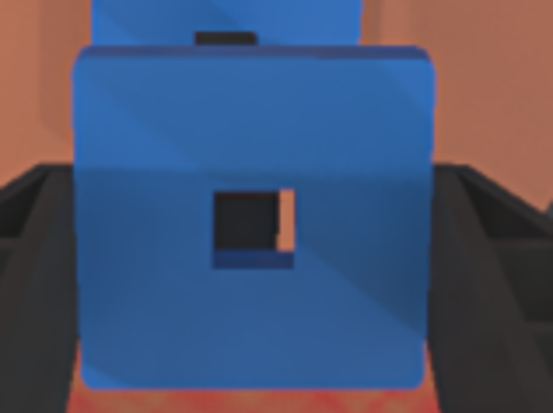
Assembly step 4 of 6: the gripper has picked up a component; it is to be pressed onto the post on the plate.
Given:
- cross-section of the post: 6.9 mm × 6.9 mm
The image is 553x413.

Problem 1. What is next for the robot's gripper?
Swing the component's back end 2.4° to the right and 4.2° away from the viewer, pivoting on its leading end. Turn it 2.2° clockwise, as seen from its back end. Move the component 1.1 mm to the left and 3.4 mm away from the viewer. Then push it straight on.
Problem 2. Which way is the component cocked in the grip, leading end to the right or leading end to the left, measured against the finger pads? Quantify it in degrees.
0.0°
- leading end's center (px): (253, 212)
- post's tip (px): (244, 231)
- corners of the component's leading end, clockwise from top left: (75, 44), (431, 45), (419, 369), (85, 369)
